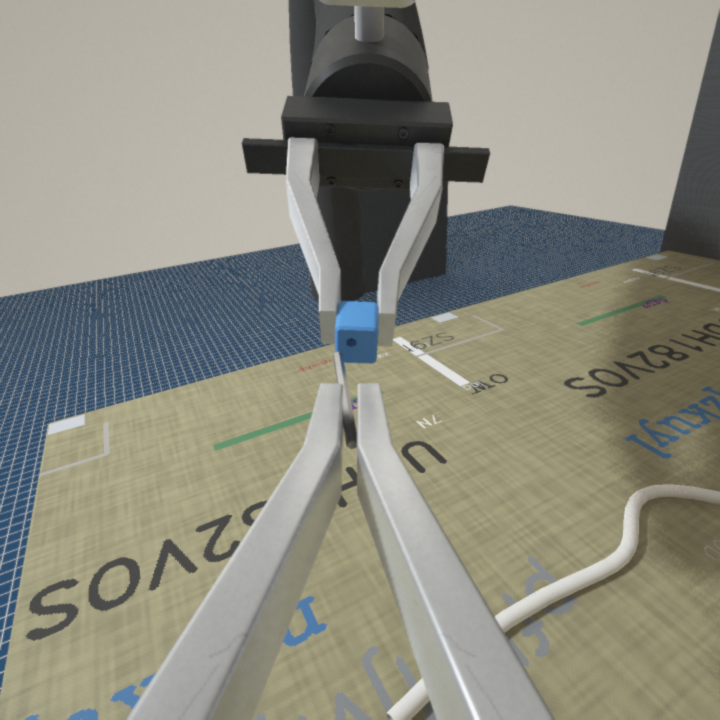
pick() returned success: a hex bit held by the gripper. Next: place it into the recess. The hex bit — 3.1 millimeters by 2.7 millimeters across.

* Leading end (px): (337, 355)
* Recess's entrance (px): (351, 342)
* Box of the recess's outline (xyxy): [346, 338, 356, 347]
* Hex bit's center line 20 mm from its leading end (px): (344, 396)
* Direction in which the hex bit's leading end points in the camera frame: [-0.13, -0.56, 0.82]
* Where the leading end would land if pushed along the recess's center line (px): (339, 343)
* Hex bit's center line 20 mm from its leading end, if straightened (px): (332, 399)
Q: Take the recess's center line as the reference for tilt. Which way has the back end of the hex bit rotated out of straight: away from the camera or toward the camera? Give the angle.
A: Toward the camera, 4.0°
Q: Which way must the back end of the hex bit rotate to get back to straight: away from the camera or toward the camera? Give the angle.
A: Away from the camera, 4.0°
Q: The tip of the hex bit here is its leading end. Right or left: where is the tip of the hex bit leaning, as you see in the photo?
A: left
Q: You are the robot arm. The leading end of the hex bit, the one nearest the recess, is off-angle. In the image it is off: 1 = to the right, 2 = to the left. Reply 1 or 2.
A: 2
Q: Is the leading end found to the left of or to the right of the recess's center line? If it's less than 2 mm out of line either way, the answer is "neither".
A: Left
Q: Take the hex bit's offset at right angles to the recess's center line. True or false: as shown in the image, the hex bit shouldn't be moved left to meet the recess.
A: True
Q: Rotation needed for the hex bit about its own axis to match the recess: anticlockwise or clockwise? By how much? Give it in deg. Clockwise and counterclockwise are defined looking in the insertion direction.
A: Unclear from this view: probably between 3.0 degrees anticlockwise and 33.0 degrees anticlockwise. A closer look or another angle would help.
